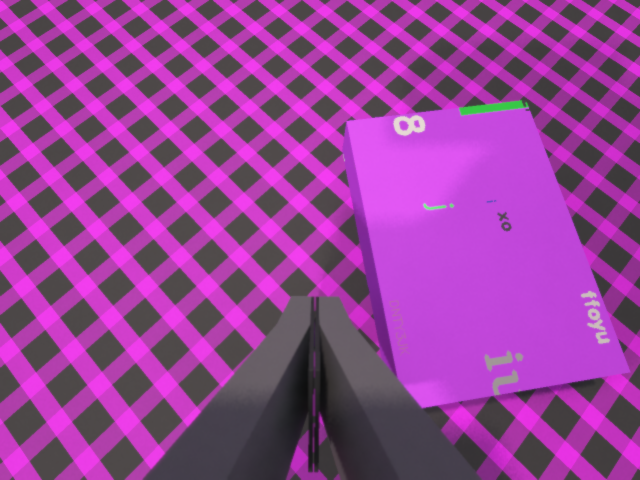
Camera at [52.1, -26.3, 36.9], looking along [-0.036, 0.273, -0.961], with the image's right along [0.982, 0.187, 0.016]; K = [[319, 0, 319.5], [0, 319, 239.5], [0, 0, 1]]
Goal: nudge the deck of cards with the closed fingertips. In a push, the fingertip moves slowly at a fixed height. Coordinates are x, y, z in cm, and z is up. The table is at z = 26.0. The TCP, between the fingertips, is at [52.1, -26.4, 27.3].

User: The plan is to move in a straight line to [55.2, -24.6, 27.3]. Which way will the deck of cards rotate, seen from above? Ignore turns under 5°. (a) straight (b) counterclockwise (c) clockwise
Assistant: b
